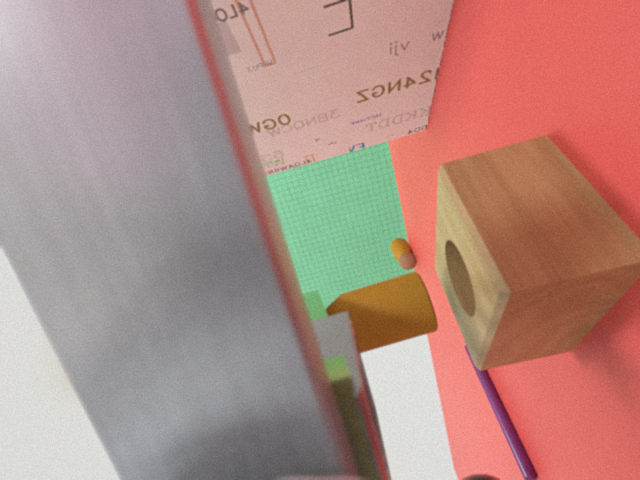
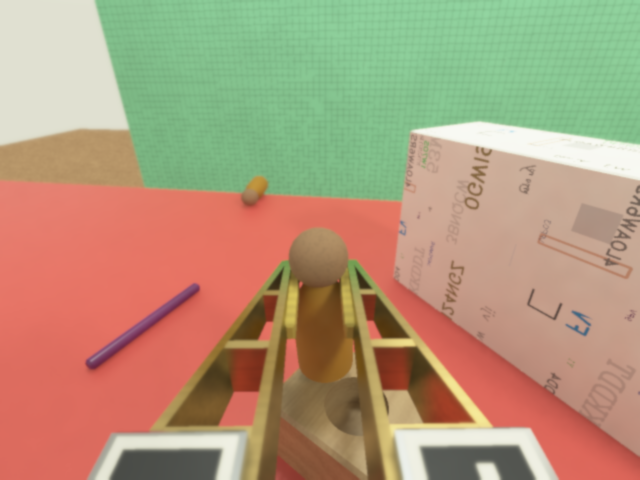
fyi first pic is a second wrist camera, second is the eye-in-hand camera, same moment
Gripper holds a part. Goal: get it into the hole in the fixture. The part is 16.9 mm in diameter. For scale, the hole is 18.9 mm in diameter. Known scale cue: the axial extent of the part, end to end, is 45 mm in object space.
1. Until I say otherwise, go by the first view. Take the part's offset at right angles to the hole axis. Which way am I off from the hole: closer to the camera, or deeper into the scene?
Deeper into the scene.

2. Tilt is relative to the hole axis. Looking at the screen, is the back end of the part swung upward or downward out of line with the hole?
downward

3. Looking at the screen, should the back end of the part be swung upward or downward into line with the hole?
upward

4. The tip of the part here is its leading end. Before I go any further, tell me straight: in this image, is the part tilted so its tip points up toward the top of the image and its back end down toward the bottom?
Yes

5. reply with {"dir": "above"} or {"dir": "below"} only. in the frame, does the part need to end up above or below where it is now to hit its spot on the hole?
{"dir": "above"}

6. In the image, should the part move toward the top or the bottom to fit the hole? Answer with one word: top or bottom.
top

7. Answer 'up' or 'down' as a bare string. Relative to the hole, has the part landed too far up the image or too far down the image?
down
